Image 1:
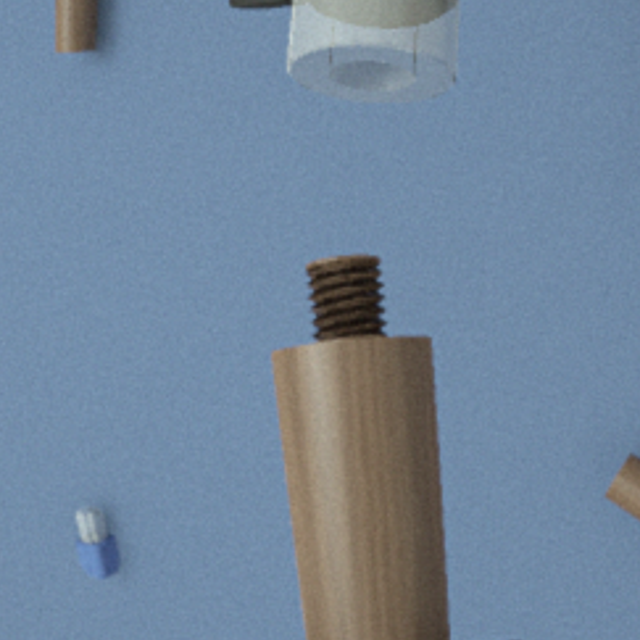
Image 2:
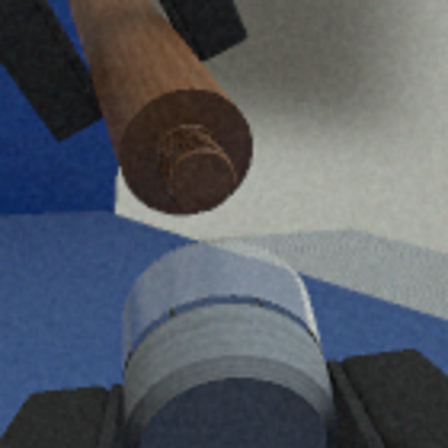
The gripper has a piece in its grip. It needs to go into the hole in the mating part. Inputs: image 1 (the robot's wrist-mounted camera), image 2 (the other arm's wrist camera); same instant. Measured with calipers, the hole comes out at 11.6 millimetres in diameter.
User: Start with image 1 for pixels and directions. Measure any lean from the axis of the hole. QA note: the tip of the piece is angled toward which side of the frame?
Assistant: Left

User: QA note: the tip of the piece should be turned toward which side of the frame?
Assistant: Right

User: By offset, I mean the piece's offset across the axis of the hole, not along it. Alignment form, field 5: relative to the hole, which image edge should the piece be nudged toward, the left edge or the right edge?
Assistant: Right edge

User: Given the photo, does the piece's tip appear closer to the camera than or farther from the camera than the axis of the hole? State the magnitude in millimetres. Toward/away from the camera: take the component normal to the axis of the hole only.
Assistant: Closer, 4 mm

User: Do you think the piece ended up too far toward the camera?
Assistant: Yes
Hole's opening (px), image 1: (371, 76)
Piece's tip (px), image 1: (343, 261)
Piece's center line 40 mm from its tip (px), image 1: (372, 575)
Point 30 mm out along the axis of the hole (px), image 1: (355, 291)
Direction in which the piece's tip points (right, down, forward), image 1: [-0.09, -0.99, -0.11]
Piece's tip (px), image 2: (201, 181)
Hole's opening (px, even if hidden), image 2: (216, 319)
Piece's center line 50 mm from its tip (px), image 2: (144, 73)
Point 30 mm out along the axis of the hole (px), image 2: (201, 199)
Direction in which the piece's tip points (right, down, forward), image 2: [0.17, 0.40, -0.90]
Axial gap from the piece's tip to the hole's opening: 27 mm
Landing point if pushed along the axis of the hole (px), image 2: (216, 287)
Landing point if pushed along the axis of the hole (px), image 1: (358, 64)
